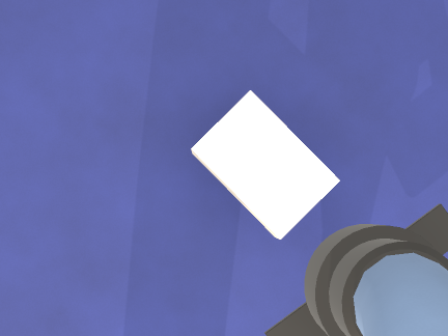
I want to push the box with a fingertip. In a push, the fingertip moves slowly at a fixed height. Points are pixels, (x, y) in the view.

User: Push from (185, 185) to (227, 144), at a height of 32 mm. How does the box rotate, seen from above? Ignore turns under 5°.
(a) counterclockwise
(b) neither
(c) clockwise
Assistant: c
